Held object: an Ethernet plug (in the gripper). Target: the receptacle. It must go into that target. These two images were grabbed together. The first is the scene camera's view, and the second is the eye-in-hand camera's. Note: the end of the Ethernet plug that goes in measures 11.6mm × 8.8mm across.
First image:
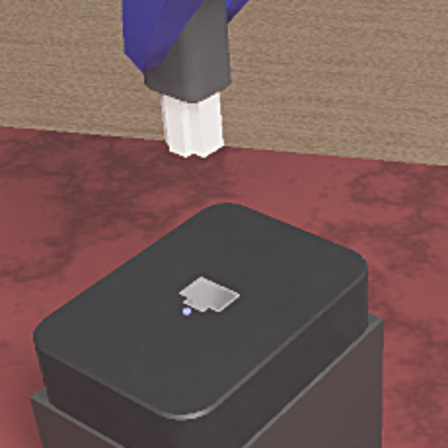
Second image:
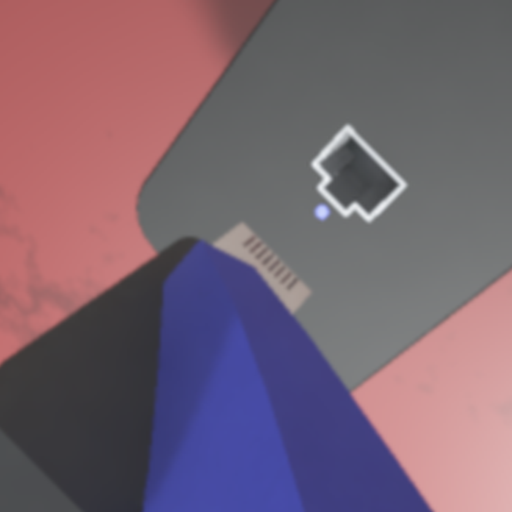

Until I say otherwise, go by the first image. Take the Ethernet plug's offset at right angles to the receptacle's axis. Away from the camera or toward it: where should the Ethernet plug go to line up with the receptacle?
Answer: Away from it
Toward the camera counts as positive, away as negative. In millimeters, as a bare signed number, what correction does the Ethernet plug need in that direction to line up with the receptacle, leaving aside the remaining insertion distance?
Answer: -0.8
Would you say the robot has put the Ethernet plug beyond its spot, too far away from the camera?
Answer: No
